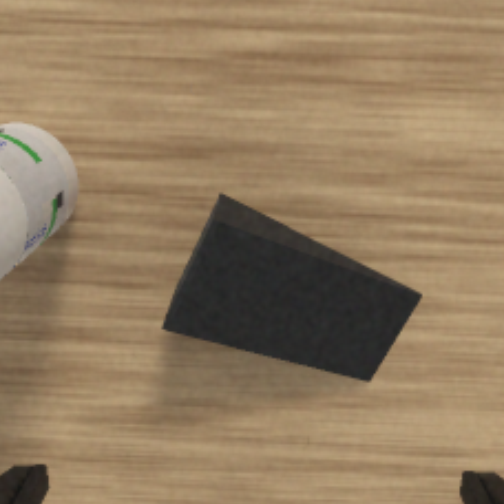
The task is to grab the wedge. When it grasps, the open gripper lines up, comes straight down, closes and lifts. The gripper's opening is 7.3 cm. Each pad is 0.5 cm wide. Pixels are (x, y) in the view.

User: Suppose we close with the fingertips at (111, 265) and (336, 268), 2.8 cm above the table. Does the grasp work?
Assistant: No.
